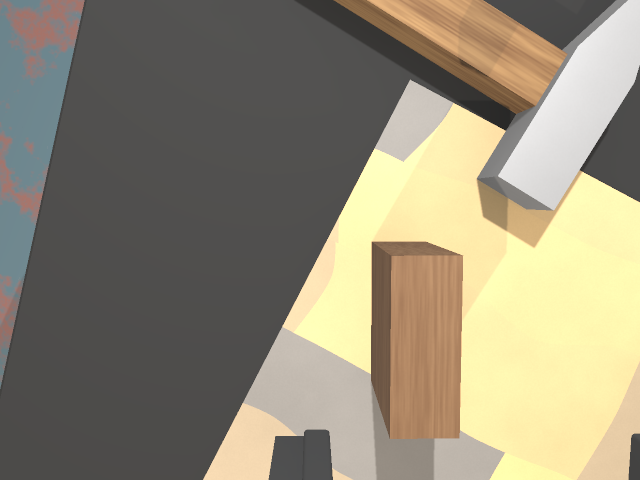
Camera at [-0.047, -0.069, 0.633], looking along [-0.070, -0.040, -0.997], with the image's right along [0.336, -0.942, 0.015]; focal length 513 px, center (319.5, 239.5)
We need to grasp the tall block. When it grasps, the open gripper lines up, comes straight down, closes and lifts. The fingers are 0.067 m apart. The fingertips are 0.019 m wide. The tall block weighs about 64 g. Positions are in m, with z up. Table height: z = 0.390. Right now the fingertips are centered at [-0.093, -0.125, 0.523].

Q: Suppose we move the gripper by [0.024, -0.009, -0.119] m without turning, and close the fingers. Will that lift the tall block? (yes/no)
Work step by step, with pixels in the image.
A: Open fingertips: [356, 292] and [504, 295]
Their height above the table: 0.015 m
Way in: clear.
The fingers overlap it by 0.046 m from their tips.
Width at the pads: 0.027 m
Once gripped, the pads press on it head-on.
Weight: about 64 g
Center of mass: [410, 327], 0.011 m horizontally from the middle of where it's gripped
The pads can hold that.
Answer: yes
